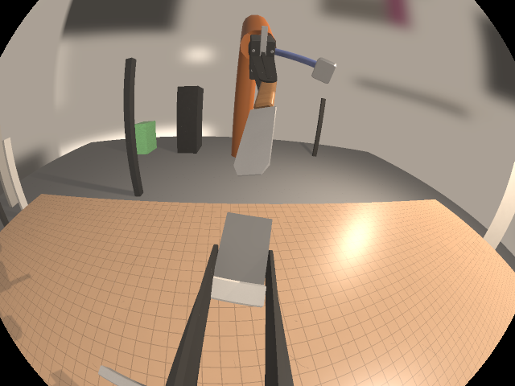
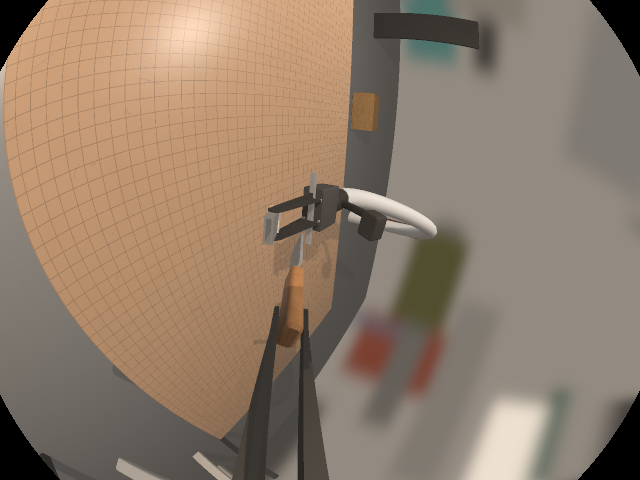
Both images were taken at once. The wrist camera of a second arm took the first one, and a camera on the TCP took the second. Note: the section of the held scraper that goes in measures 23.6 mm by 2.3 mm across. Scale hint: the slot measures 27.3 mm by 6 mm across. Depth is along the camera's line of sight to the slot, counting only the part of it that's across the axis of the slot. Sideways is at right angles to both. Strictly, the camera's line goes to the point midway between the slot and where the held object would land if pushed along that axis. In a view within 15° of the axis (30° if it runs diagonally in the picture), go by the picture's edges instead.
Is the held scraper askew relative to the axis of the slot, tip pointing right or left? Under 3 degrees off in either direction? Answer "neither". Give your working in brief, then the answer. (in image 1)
Tip at [249, 175]
50 mm back along its center line: [259, 125]
If it were straight, that would be at [260, 125]
The difference has a component of 0.4 px left
At about 1.27 px/mm, that's 0.4 / 1.27 = 0.3 mm
Its back end leans asin(0.3 / 50) = 0° that way
Answer: neither
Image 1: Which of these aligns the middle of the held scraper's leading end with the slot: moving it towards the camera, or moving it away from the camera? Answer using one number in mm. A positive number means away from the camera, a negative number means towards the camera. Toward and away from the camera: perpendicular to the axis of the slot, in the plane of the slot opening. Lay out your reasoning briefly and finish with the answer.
Image 1: tip at [249, 175], slot at [249, 218]
Image 2: tip at [297, 241], slot at [268, 231]
Let g be the gap along the axis, d the offset away from image 1's camera, and s the offset to the right in image 1
s ≈ -5.7 mm
In image 1 it looks 25.5 mm out along the axis: 0.93 g - 0.38 d - 0.01 s = 25.5
In image 2 it looks 32.0 mm across the axis (right is positive): -0.87 d - 0.49 s = 32.0
Solving: g = 13.6 mm, d = -33.6 mm
Answer: 33.6
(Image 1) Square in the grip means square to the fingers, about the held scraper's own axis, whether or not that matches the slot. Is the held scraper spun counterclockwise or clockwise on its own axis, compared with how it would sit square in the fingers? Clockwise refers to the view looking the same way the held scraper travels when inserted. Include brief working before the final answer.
Across its tip, its midline runs from [237, 175] to [261, 174]
Square in the fingers, that would run from [236, 173] to [261, 177]
So it's rolled about 19° clockwise
Answer: clockwise
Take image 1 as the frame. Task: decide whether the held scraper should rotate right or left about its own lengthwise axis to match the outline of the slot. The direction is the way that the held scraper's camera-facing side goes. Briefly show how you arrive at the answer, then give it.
Across its tip, its midline runs from [237, 175] to [261, 174]
Matched to the slot, that would run from [236, 173] to [261, 177]
So it's rolled about 19° left
Answer: right
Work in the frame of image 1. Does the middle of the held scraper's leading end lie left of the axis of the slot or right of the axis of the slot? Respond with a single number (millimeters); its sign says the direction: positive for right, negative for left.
-5.7
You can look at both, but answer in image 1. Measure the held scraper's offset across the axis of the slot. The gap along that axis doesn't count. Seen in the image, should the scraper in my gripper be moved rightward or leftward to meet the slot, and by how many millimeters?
Rightward, 5.7 mm
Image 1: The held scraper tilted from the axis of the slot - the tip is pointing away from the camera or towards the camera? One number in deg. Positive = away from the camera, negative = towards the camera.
0
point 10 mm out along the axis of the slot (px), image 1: [251, 206]
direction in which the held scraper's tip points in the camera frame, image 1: [-0.14, 0.83, -0.53]
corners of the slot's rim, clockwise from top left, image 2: [266, 218], [271, 219], [270, 243], [264, 242]
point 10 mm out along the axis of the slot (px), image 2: [266, 233]
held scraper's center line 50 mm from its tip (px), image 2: [295, 261]
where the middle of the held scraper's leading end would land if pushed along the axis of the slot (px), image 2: [298, 237]
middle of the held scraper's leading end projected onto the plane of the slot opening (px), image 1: [245, 194]
